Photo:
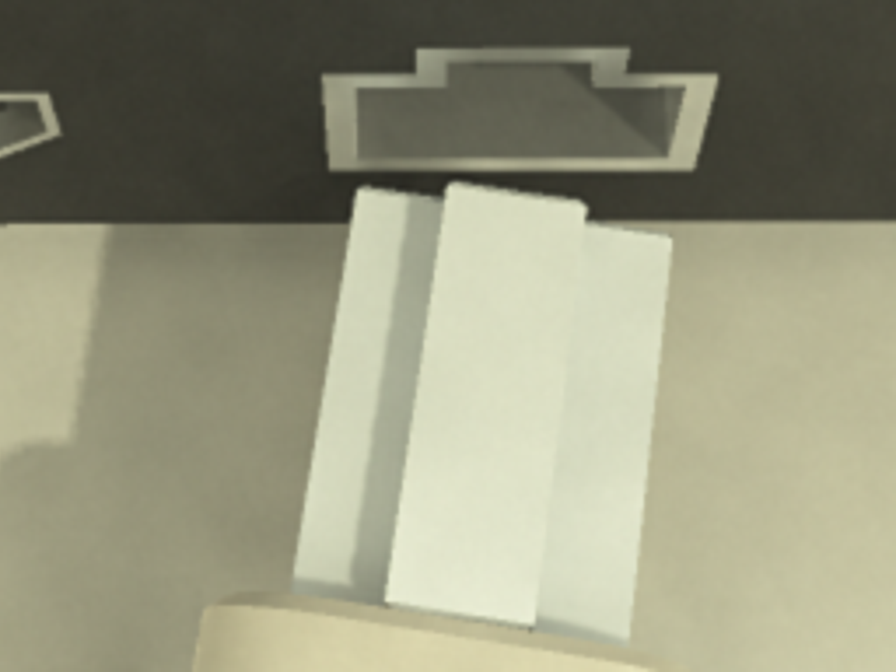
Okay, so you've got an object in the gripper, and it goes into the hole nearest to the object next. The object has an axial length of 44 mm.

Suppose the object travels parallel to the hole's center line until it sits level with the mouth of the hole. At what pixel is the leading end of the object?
[509, 168]
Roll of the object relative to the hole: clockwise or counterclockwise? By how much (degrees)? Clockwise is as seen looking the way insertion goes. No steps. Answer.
Clockwise, 0.5 degrees
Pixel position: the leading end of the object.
[511, 233]
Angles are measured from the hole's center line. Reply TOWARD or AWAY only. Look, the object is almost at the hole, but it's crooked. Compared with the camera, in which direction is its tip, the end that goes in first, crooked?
TOWARD
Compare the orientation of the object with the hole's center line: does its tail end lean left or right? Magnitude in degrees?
Left, 9.1 degrees
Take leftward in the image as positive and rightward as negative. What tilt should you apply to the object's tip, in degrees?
9.1°
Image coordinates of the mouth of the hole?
[515, 123]
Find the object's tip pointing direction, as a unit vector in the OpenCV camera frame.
[0.15, -0.89, 0.42]
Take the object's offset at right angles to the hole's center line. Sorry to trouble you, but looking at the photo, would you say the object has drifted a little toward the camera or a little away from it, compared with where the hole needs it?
away
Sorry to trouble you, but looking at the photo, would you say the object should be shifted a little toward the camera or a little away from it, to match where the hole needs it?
toward
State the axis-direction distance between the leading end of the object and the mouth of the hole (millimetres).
2.6 mm
